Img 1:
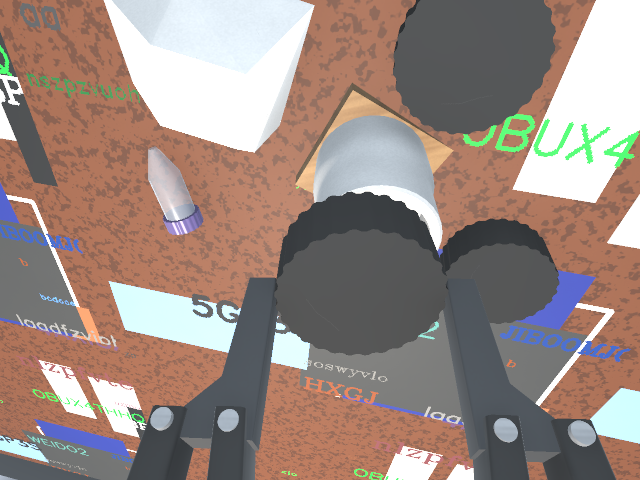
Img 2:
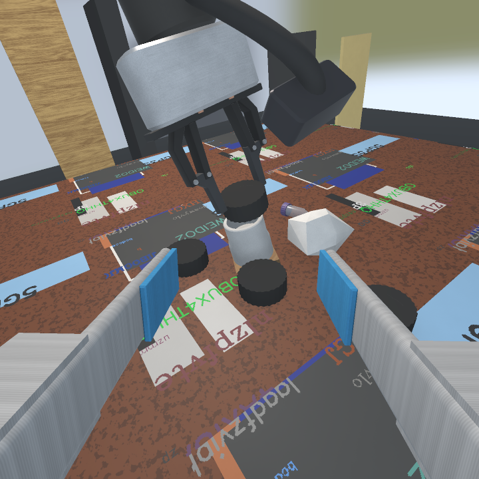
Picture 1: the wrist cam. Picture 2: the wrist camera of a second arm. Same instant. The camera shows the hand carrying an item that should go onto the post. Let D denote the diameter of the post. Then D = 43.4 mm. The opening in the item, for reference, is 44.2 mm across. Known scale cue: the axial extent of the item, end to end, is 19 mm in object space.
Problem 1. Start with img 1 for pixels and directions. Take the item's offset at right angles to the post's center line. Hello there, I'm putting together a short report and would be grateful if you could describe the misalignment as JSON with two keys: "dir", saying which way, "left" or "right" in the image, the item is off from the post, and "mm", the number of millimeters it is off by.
{"dir": "left", "mm": 6.9}

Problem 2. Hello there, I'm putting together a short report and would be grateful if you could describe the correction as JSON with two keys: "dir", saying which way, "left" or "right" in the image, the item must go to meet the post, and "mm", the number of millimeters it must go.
{"dir": "right", "mm": 6.9}

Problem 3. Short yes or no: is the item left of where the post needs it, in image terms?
Yes

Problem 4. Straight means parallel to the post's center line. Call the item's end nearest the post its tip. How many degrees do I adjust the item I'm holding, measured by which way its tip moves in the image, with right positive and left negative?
3°

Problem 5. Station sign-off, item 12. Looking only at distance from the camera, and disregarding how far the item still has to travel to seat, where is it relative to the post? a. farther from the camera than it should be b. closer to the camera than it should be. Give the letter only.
b

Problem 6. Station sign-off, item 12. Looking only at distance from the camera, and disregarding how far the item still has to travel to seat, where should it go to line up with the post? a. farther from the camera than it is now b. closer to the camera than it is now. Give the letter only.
a

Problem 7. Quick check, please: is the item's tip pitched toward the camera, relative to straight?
No
